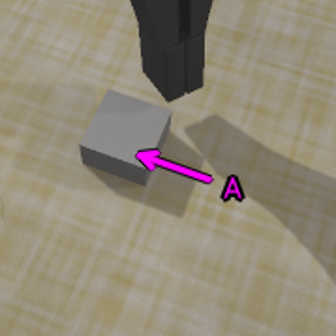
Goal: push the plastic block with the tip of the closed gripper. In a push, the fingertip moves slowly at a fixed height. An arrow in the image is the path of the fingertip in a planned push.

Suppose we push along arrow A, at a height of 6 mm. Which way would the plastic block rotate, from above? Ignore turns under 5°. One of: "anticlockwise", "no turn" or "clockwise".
clockwise
